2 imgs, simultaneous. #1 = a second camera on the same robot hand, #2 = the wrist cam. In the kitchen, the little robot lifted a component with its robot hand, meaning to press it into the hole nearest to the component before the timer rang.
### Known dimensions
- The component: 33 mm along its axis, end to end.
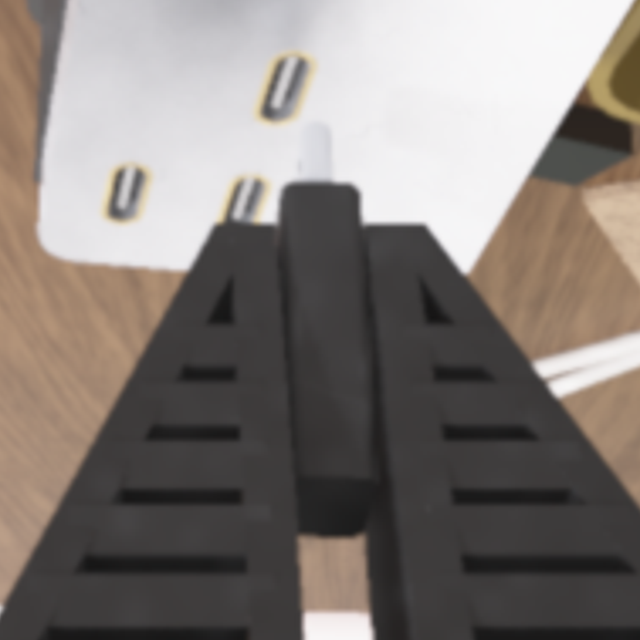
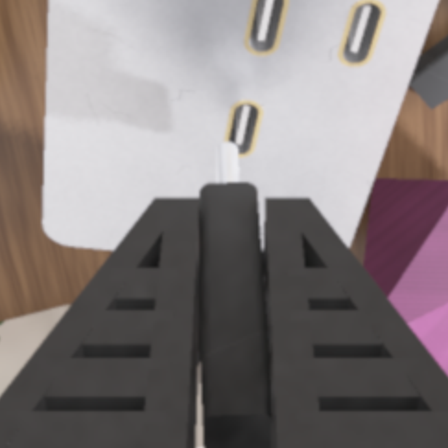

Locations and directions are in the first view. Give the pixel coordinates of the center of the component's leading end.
(312, 152)

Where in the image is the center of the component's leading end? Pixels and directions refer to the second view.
(226, 164)

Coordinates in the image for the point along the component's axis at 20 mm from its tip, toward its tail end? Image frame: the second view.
(232, 311)

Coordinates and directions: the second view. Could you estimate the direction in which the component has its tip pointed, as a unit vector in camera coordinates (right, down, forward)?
[-0.03, -0.61, 0.79]

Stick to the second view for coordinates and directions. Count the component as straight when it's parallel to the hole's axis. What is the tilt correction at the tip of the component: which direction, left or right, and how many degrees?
Right, 2°

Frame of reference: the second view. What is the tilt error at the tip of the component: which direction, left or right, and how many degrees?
Left, 2°

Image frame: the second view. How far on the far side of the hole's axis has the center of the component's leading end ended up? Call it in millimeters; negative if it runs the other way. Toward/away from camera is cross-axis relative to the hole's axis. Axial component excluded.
-0.3

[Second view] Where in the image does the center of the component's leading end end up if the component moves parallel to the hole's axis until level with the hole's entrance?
(227, 127)

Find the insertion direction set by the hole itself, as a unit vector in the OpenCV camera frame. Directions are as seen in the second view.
[0.00, -0.59, 0.81]

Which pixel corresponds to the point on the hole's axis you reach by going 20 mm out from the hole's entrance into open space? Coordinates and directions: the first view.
(297, 284)

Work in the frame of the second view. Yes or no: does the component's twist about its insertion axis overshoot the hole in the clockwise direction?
No

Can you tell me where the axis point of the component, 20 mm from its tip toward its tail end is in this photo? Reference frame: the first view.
(321, 353)

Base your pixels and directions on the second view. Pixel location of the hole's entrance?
(242, 129)

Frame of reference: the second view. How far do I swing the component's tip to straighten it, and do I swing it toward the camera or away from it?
2°, away from the camera

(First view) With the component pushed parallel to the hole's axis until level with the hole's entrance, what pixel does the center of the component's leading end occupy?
(307, 92)

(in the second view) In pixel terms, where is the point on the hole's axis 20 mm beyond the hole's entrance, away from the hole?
(244, 257)

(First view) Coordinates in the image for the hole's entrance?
(284, 89)
